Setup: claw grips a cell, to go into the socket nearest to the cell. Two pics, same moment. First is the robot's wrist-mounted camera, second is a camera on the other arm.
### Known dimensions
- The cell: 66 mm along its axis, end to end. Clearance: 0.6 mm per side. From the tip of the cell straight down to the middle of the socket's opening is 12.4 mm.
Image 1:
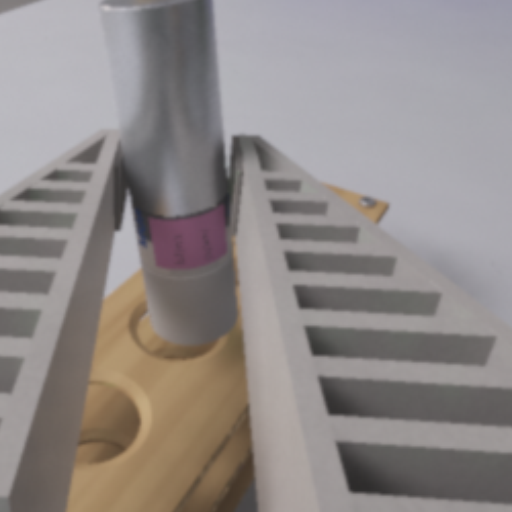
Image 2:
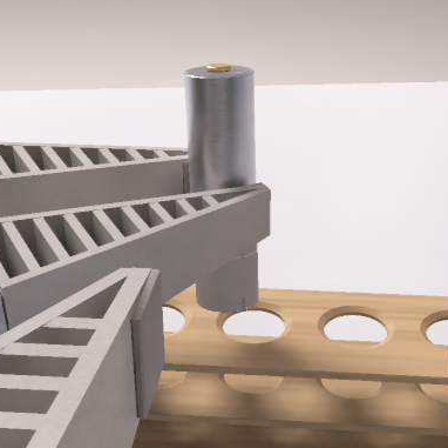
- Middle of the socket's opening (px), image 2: (254, 321)
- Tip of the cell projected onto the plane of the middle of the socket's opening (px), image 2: (228, 335)
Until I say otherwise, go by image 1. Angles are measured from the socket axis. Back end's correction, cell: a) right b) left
a
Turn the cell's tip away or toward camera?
away
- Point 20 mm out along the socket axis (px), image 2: (254, 265)
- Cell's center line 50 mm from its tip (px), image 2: (221, 128)
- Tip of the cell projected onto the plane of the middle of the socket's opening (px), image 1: (190, 358)
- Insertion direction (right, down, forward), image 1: [-0.01, 0.86, 0.50]
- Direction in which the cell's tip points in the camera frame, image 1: [0.13, 0.89, 0.44]
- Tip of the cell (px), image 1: (193, 316)
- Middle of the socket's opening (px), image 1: (178, 324)
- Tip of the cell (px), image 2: (227, 300)
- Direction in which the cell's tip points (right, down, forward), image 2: [0.02, 0.89, 0.46]
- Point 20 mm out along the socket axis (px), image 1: (182, 255)
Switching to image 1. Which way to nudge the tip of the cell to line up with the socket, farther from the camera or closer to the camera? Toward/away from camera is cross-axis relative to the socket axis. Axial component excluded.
Farther
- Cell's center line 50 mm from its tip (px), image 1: (165, 84)
